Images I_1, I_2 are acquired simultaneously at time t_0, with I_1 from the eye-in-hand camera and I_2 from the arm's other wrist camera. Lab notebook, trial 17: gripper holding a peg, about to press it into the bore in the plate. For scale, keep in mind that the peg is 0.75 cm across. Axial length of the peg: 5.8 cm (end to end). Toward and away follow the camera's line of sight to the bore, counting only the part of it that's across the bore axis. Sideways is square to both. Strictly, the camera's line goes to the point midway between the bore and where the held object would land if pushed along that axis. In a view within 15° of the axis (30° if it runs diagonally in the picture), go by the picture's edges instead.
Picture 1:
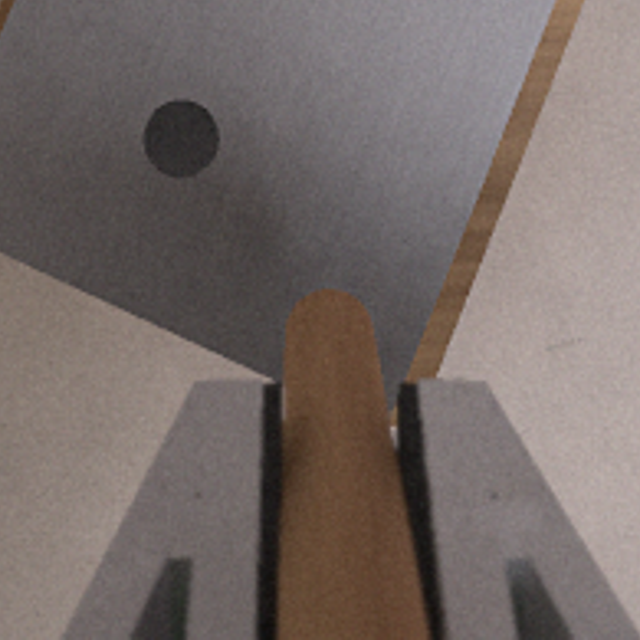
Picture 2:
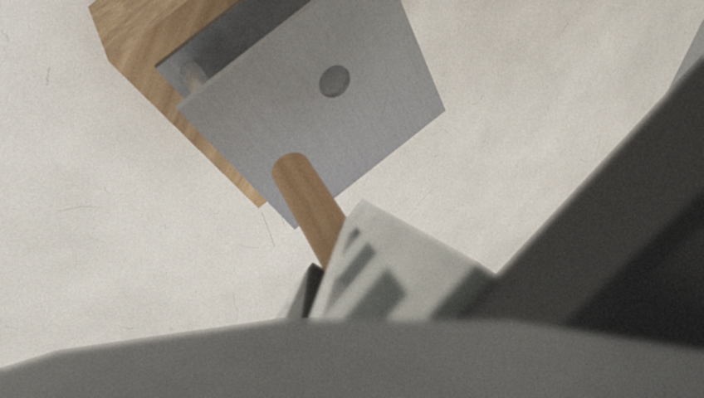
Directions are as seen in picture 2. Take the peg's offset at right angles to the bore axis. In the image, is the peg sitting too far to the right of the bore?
No

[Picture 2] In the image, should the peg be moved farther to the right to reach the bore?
Yes

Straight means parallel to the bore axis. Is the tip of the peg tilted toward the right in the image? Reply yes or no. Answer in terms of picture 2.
yes
